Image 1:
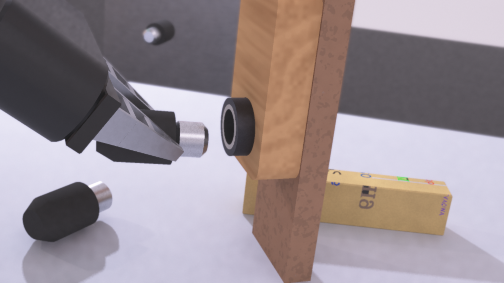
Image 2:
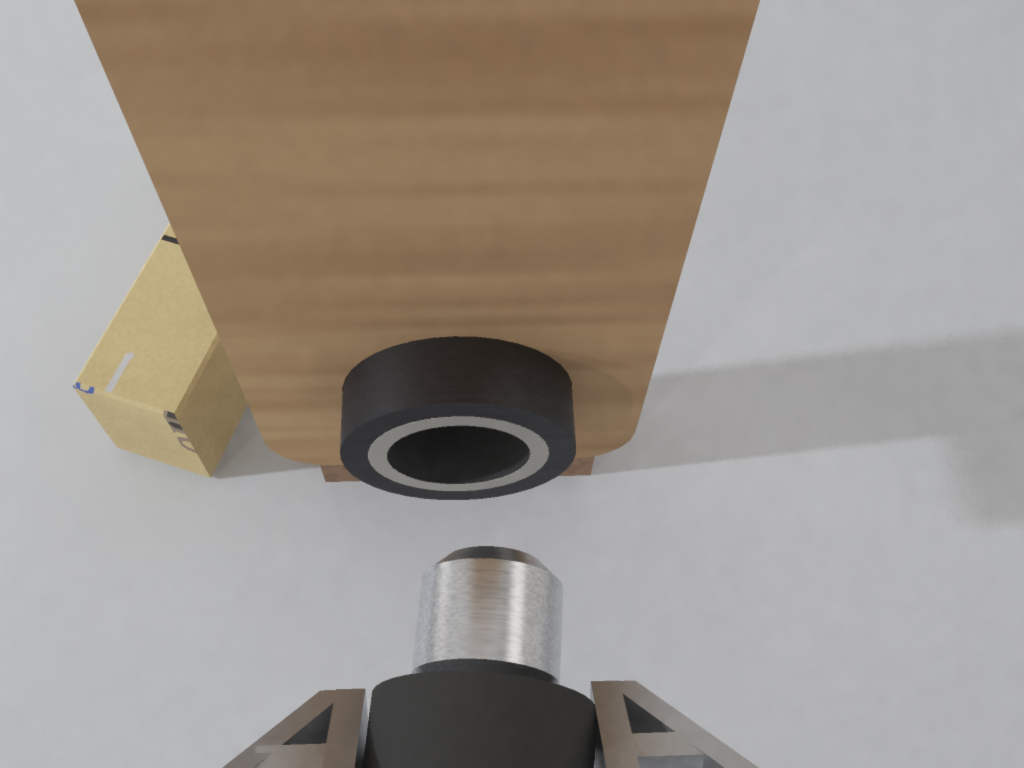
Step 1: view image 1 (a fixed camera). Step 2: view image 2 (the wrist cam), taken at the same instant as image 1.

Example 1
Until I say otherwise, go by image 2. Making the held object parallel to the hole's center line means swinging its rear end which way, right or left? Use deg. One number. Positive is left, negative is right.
-5.7
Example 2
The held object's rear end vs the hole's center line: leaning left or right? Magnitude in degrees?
left, 5.7°
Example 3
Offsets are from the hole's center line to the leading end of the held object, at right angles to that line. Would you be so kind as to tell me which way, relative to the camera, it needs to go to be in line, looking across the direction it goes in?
Toward the camera
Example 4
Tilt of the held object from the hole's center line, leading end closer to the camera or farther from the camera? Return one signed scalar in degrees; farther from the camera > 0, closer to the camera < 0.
3.0
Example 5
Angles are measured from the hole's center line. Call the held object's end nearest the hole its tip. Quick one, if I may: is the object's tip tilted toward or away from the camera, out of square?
Away
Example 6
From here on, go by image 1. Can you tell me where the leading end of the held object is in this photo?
[206, 140]
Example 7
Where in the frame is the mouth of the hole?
[228, 126]
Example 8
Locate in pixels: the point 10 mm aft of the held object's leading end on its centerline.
[181, 138]
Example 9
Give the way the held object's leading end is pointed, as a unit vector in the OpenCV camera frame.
[0.96, 0.06, 0.26]
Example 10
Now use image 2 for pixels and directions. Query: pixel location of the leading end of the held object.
[493, 565]
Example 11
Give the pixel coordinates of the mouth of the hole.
[458, 456]
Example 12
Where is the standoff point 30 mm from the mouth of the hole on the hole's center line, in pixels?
[463, 762]
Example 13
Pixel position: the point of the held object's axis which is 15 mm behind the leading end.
[482, 714]
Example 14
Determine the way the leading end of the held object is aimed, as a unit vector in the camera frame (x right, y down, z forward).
[0.06, -0.86, 0.51]
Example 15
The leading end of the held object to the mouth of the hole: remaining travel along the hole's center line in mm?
10 mm
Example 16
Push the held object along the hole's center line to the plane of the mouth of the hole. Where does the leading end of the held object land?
[490, 472]
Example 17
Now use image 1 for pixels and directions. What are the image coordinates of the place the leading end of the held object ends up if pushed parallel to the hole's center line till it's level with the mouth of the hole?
[230, 139]
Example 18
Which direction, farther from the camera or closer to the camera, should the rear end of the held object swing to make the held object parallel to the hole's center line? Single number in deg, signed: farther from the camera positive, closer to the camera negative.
-4.1
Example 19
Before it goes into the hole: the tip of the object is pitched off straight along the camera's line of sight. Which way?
Toward the lens
